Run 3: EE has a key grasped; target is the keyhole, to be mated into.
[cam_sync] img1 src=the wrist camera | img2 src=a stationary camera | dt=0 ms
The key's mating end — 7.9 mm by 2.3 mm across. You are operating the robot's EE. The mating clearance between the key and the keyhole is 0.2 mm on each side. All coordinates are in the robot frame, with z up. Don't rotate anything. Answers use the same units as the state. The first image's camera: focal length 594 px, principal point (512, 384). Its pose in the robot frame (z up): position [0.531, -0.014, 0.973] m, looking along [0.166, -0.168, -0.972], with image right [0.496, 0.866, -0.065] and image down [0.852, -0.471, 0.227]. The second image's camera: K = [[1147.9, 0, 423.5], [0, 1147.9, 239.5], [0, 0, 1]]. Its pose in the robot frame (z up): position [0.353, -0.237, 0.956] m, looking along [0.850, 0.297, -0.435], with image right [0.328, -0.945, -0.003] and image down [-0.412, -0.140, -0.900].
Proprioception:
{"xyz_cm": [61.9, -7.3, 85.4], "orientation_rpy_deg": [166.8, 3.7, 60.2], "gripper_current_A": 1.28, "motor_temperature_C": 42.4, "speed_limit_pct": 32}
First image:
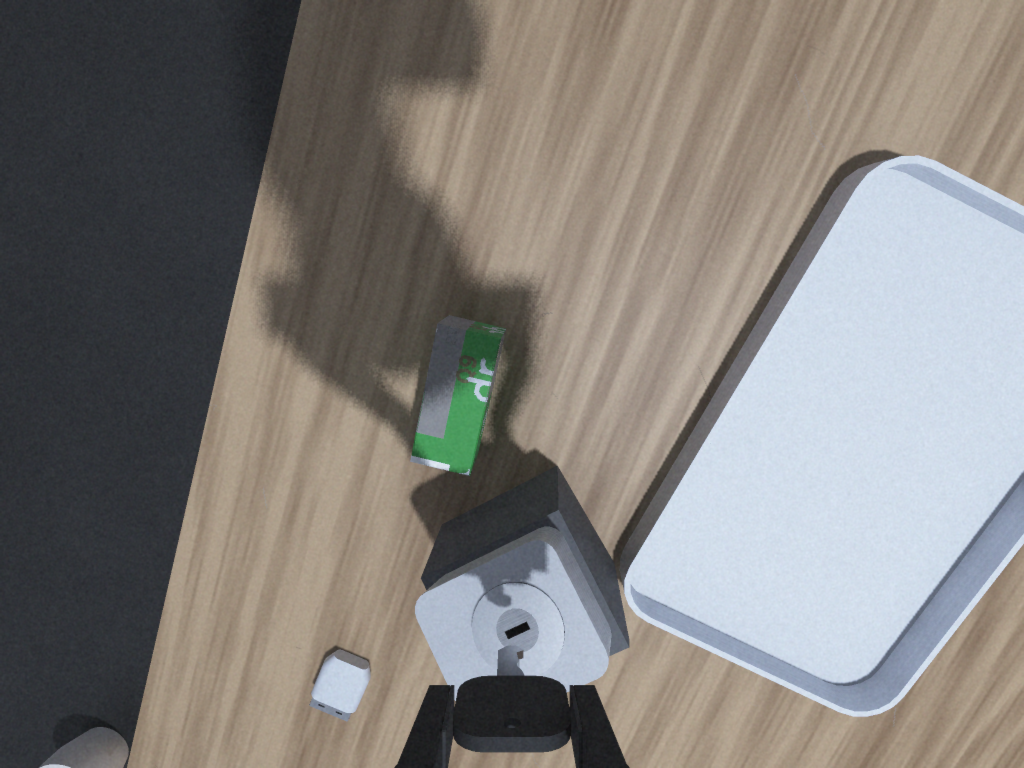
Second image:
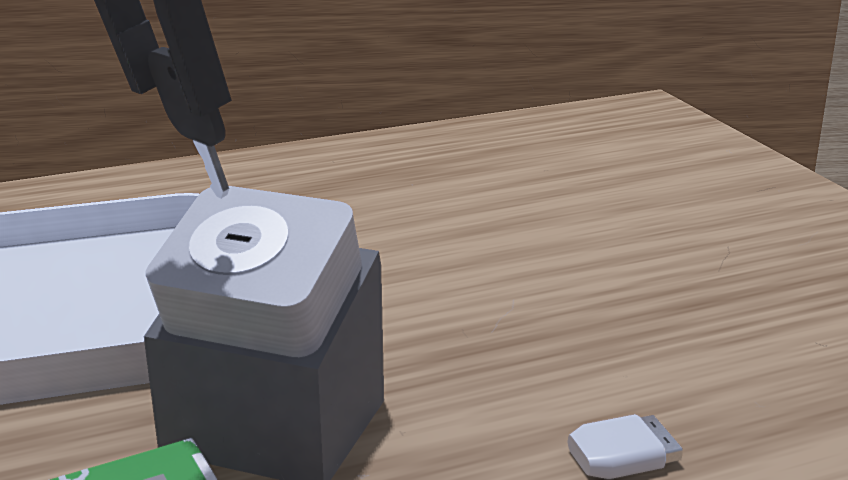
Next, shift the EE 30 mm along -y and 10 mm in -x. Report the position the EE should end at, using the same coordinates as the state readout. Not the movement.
[60.9, -10.3, 85.4]
